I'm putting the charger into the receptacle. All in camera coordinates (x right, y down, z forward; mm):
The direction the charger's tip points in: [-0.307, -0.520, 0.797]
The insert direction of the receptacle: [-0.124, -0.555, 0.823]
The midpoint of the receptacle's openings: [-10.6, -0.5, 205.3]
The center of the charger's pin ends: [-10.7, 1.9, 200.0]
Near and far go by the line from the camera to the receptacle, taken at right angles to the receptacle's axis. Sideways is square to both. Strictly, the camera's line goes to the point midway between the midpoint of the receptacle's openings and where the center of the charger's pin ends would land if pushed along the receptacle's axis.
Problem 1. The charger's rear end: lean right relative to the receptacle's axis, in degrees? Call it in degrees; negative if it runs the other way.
11
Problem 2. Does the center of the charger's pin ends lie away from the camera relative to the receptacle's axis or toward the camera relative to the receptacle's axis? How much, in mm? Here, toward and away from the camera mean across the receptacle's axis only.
toward, 1.0 mm
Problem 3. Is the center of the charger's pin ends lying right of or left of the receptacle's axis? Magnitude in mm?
left, 0.8 mm
